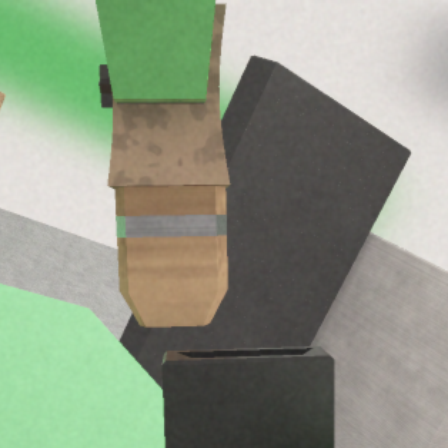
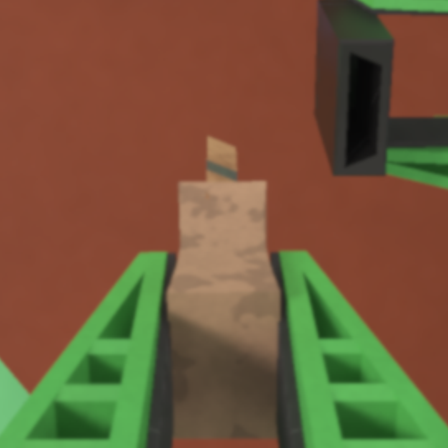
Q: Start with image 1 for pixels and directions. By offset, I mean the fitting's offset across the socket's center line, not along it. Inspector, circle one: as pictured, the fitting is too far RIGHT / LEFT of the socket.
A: Left

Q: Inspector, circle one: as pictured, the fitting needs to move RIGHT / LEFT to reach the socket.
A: Right

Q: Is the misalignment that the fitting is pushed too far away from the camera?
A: Yes

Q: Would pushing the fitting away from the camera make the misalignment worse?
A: Yes

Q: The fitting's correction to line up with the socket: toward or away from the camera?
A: Toward
